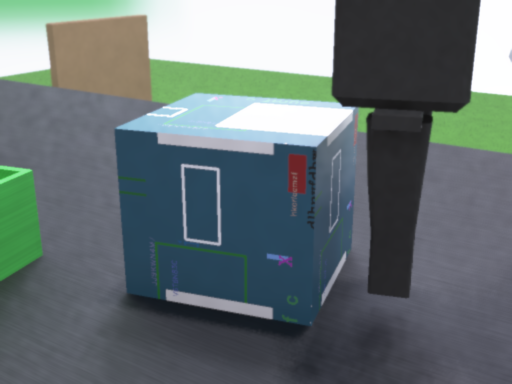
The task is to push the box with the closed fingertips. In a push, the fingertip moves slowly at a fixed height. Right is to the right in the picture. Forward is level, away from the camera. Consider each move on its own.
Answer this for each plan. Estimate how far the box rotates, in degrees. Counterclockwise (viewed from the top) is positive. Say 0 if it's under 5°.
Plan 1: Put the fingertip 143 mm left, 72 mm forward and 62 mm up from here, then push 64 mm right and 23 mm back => 0
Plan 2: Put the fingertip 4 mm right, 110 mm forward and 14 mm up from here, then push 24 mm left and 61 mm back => -30
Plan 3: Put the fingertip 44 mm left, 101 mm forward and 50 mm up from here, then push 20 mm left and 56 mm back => 0
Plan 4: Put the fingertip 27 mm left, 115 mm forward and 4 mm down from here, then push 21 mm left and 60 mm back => -10
